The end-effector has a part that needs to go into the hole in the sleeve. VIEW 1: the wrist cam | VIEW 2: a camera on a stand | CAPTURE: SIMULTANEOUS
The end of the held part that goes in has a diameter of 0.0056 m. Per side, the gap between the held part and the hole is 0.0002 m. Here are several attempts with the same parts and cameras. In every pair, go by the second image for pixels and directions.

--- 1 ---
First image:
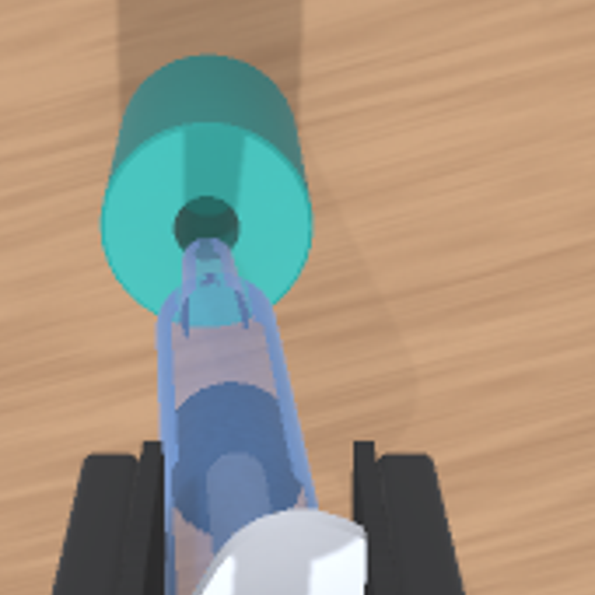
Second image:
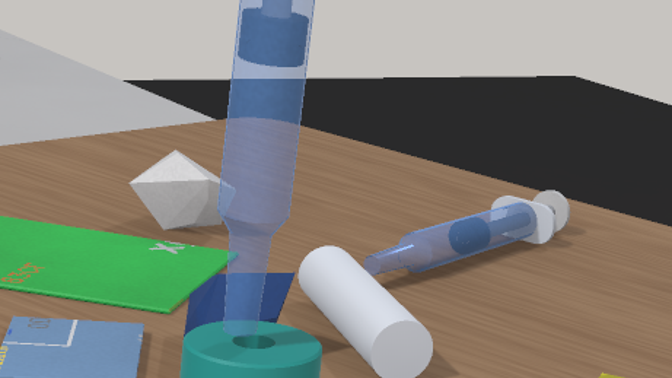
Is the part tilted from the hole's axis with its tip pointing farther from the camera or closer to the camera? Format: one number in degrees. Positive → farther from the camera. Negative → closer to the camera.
+3

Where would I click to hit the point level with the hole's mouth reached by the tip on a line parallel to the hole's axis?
(238, 344)

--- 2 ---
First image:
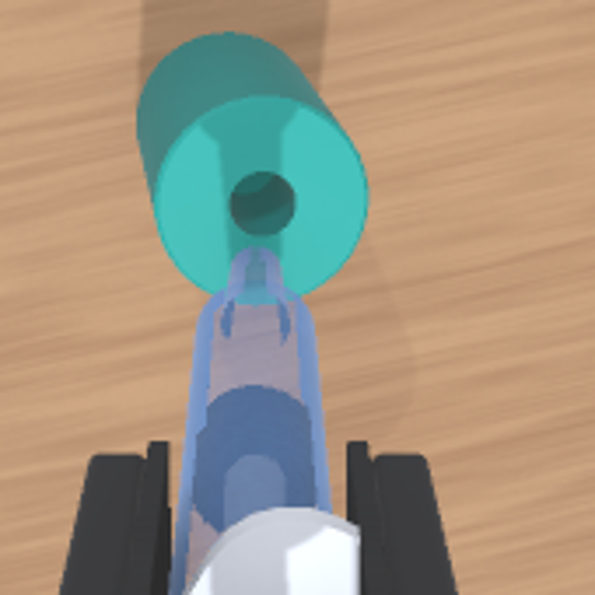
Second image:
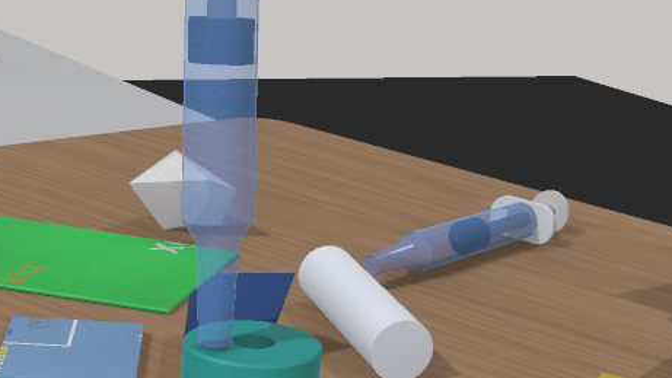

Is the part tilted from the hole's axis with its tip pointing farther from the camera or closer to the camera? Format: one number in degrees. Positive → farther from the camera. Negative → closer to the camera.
-6

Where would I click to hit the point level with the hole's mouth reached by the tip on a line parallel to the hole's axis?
(215, 346)

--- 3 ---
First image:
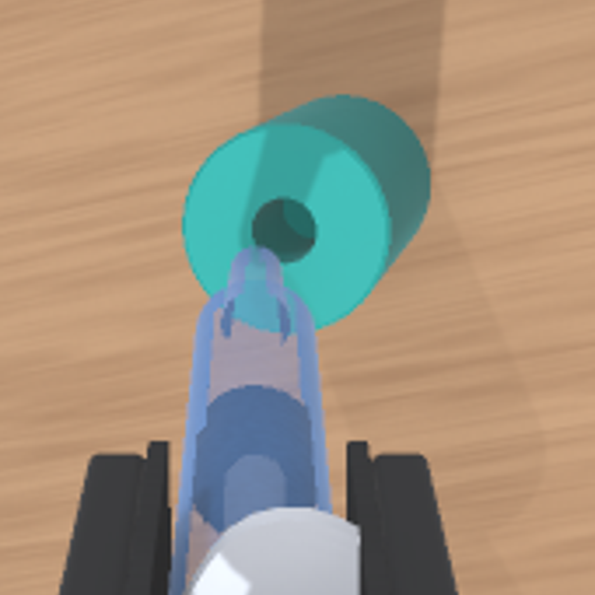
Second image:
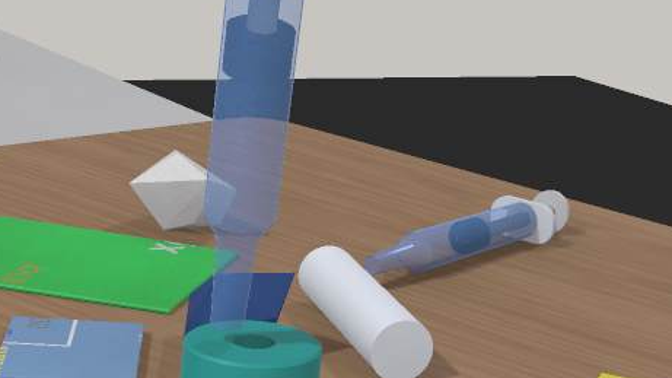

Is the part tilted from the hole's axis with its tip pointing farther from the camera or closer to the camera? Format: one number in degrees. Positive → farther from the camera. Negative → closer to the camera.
+14

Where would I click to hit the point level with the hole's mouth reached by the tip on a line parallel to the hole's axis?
(225, 340)
